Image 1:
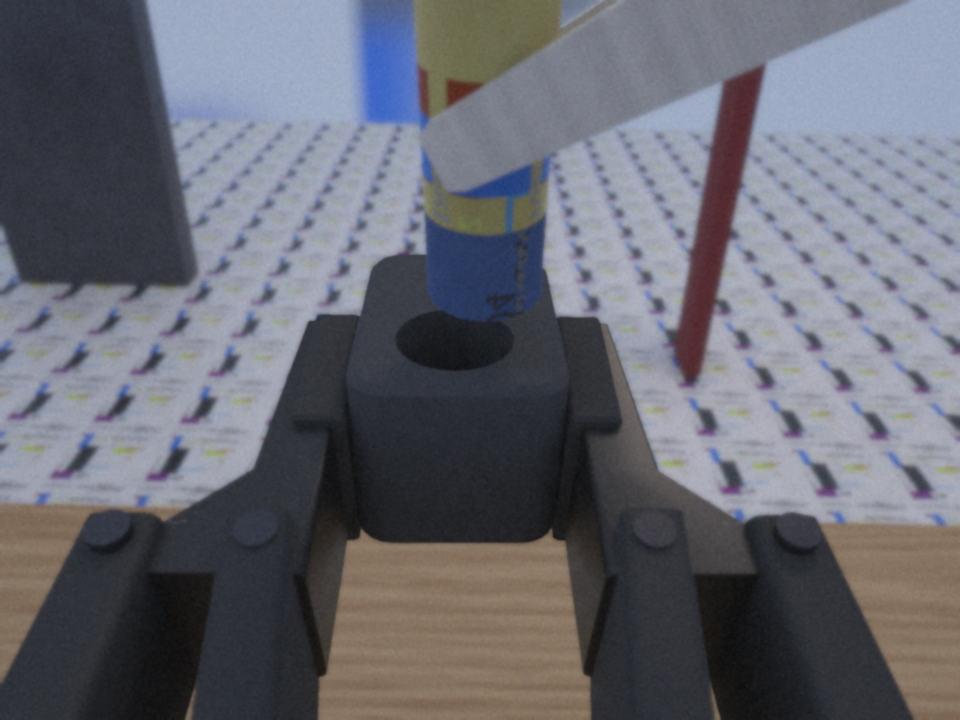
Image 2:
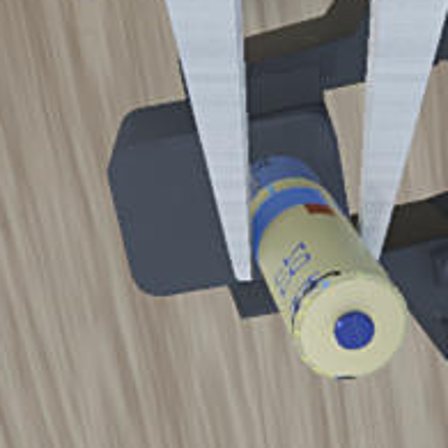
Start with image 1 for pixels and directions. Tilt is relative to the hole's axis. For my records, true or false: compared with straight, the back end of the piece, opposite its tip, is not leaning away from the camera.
True

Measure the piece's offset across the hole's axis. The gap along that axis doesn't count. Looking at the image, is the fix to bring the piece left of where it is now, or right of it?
The fix is to bring it left.

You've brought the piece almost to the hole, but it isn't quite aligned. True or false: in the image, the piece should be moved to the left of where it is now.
True
